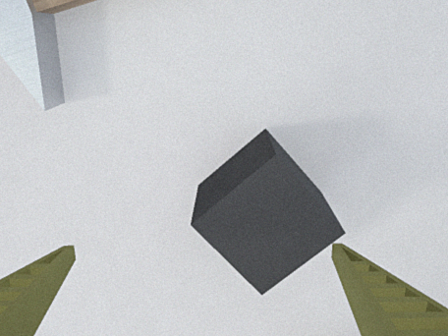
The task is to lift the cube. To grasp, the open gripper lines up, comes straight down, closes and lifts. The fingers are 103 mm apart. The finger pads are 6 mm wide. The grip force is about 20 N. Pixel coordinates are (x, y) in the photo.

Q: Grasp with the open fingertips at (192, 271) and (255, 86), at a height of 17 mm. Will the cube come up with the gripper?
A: No
